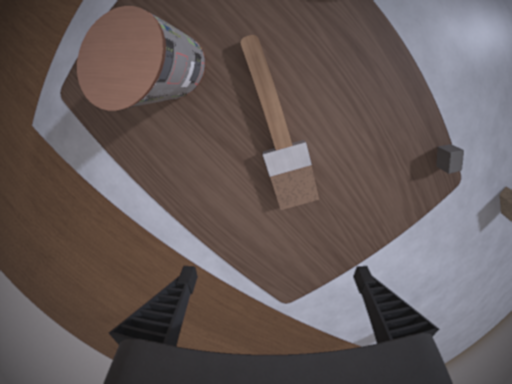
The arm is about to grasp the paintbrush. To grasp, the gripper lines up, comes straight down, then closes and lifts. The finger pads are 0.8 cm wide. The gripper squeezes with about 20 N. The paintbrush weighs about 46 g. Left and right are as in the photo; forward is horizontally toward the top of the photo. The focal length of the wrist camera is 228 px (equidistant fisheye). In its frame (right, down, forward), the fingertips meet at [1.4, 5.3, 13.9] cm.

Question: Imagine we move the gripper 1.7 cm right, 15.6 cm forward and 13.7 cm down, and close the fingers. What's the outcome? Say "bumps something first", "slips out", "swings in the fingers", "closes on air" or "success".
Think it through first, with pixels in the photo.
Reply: Open fingertips: [238, 45] and [340, 50]
Their height above the table: 0.6 cm
Way in: clear.
The fingers overlap it by 0.6 cm from their tips.
Width at the pads: 1.7 cm
Once gripped, the pads press on it head-on.
Weight: about 46 g
Center of mass: [282, 142], 10.8 cm horizontally from the middle of where it's gripped
The pads can hold that.
Answer: success
